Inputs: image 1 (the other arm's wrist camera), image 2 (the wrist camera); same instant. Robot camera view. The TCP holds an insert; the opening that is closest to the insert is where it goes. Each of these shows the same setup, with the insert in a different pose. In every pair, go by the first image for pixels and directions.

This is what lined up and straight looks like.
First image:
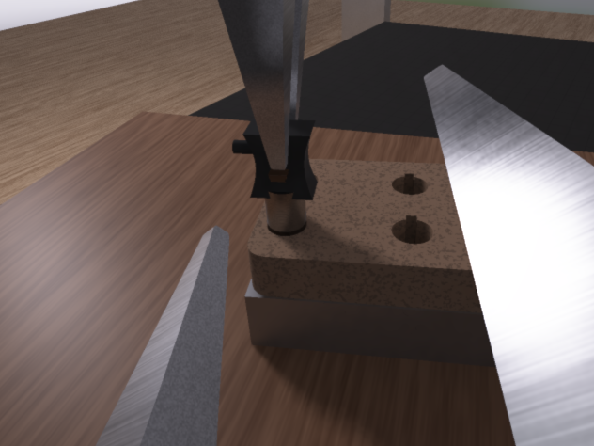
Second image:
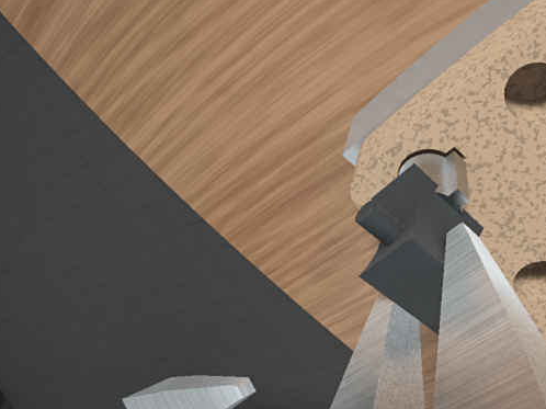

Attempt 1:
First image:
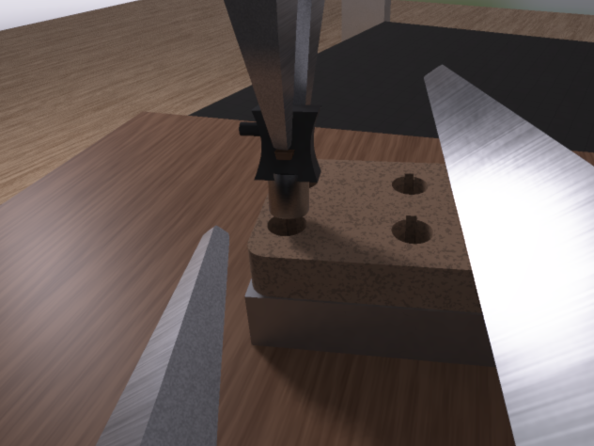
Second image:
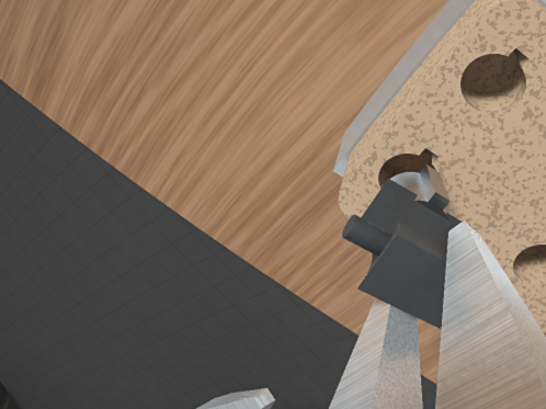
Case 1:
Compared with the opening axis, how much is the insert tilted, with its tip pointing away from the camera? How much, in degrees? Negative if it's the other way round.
-11

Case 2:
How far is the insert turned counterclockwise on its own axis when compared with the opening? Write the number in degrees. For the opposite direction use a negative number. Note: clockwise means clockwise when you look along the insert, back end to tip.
+2

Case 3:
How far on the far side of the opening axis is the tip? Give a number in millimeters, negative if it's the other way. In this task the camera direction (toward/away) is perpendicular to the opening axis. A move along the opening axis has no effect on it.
-1.3

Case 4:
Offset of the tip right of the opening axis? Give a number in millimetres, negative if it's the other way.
+1.3

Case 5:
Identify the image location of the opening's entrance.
(287, 224)

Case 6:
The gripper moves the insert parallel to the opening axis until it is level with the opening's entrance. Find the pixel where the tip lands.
(290, 225)
